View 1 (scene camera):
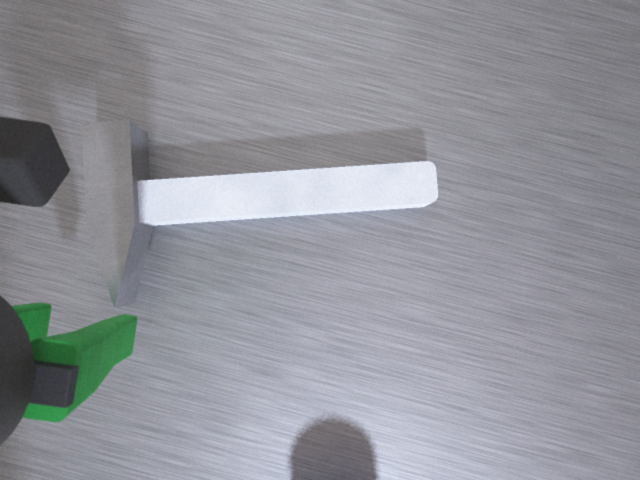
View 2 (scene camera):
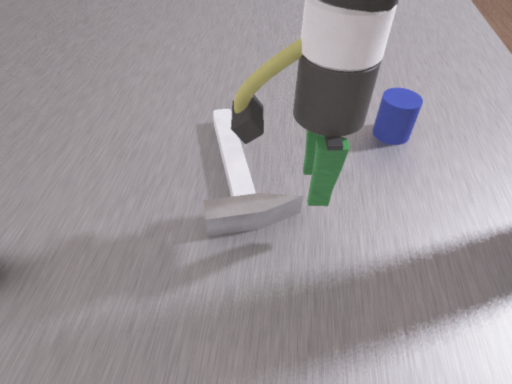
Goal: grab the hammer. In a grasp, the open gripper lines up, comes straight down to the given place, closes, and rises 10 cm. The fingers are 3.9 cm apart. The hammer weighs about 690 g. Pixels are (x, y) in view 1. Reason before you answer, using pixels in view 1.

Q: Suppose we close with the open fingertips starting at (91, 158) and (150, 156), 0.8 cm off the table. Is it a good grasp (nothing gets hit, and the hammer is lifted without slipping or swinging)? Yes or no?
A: Way in: clear.
The fingers overlap it by 2.2 cm from their tips.
Width at the pads: 3.0 cm
Once gripped, the pads press on it head-on.
Weight: about 690 g
Center of mass: (136, 198), 3.2 cm horizontally from the middle of where it's gripped
The pads can hold that.
Answer: Yes
